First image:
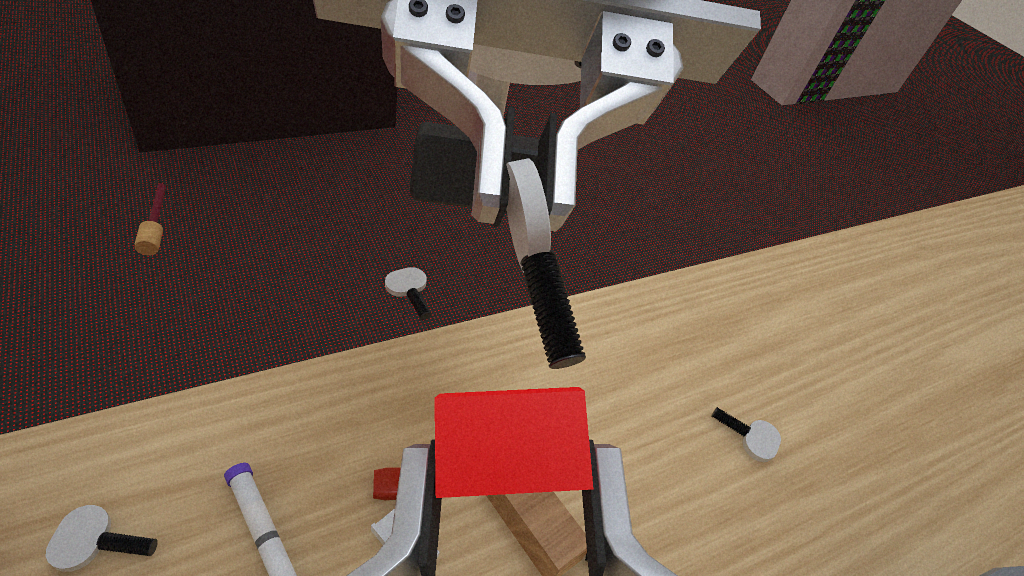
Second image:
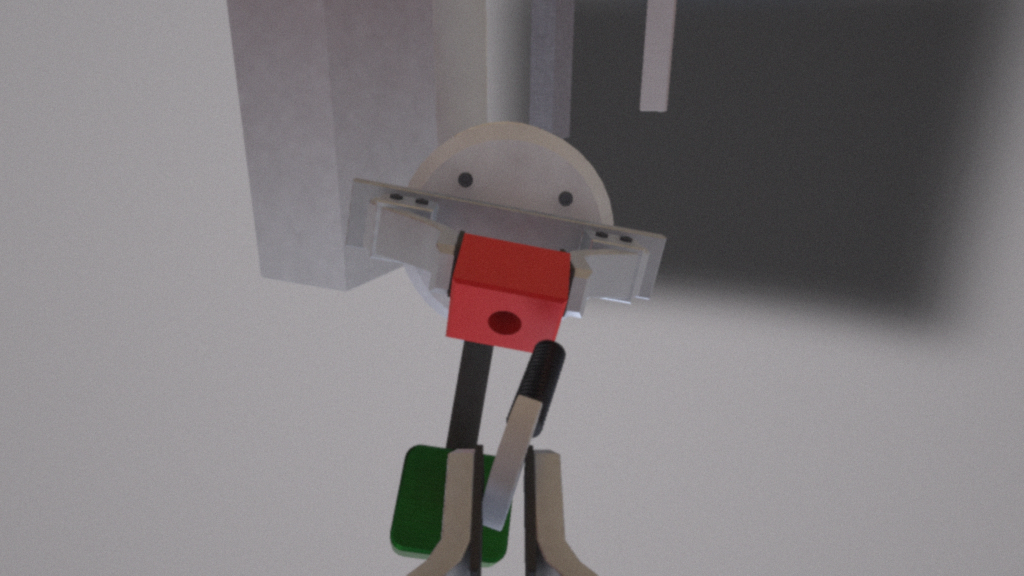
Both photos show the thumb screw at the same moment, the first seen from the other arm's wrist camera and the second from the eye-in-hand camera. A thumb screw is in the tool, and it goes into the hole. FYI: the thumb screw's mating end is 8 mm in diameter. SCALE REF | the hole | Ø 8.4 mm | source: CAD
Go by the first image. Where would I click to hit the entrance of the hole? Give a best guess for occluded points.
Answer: (510, 396)
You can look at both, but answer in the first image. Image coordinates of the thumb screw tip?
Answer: (567, 363)
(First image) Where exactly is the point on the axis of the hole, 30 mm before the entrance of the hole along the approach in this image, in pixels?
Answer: (503, 254)
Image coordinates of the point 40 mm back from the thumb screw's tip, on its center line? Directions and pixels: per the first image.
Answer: (519, 192)
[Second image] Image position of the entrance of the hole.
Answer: (504, 323)
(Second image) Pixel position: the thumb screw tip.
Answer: (550, 351)
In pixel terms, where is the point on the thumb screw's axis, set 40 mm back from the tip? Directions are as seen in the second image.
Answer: (500, 491)
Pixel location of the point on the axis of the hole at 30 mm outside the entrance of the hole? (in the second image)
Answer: (487, 425)
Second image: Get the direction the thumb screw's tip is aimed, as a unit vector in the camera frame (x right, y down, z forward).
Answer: [0.28, -0.58, 0.76]
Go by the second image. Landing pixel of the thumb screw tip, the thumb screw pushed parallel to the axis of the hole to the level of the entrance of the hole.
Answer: (551, 332)
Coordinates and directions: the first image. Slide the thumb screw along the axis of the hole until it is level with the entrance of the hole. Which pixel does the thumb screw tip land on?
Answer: (570, 393)
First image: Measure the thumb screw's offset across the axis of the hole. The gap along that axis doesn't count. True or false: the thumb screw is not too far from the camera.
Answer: False
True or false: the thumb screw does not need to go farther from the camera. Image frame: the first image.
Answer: True
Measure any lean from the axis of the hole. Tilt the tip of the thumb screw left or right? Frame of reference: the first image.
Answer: Left
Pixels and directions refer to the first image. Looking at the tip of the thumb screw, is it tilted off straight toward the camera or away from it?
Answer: Toward
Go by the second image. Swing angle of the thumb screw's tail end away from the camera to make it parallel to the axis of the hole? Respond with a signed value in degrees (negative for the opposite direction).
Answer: 4
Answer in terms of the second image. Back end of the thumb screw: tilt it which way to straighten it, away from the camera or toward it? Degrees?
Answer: Away from the camera, 4°
